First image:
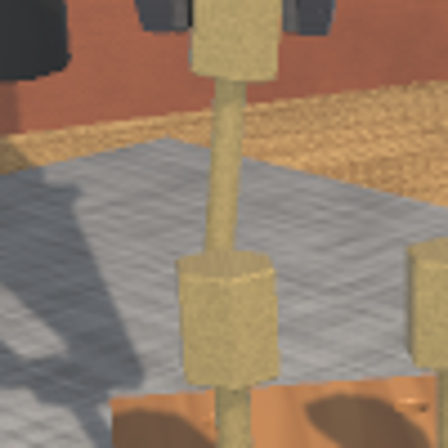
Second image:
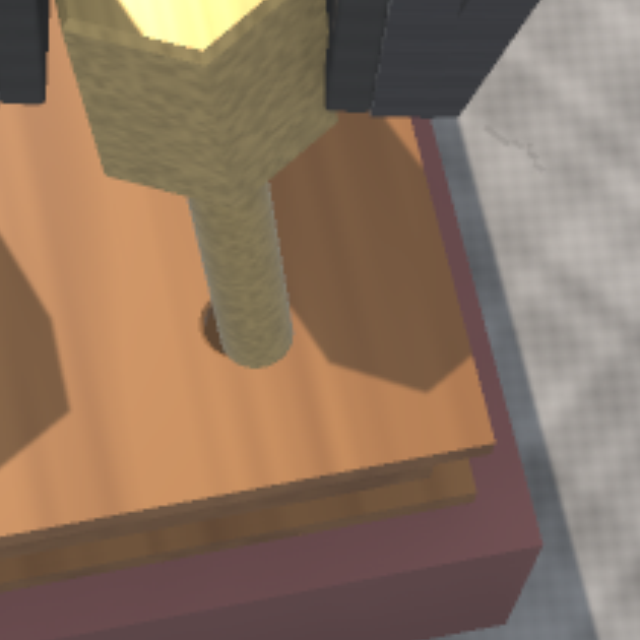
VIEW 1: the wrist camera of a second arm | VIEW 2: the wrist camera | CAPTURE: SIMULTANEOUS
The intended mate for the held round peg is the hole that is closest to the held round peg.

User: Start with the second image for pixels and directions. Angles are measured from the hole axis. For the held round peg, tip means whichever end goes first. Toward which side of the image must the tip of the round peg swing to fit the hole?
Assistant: Left
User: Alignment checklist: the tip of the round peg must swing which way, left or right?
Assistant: left
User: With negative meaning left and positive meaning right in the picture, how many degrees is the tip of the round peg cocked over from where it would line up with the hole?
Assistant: 7°
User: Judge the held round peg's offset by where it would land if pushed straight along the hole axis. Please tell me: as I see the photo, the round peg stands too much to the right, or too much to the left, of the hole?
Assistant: Too much to the right
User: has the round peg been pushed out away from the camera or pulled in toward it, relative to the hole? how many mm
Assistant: pulled in toward the camera, 10.9 mm
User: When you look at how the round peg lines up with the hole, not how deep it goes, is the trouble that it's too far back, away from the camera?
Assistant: No
